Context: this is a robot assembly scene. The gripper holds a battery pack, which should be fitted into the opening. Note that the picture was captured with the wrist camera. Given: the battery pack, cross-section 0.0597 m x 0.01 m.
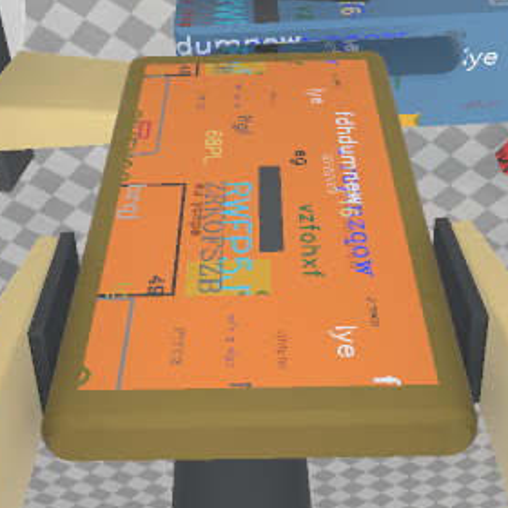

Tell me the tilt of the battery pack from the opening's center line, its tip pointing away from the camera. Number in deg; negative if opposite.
1
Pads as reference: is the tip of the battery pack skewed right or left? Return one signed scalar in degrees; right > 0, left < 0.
1
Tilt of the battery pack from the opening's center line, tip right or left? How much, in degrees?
right, 1°
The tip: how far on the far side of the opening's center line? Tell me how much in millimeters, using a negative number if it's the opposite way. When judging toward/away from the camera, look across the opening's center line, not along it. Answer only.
-2.9
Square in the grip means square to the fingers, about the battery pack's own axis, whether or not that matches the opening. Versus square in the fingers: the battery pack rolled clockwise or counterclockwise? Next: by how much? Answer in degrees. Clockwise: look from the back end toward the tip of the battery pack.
0°
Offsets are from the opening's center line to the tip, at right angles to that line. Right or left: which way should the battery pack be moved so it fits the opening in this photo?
right
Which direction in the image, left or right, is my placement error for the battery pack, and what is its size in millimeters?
Left, 18.7 mm
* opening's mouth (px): (335, 62)
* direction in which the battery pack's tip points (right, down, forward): [0.00, -0.54, 0.84]
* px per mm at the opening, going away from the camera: 3.5
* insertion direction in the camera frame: [-0.02, -0.54, 0.84]
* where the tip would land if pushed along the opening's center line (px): (256, 62)
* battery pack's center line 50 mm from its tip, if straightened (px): (263, 216)
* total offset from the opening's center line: 18.9 mm
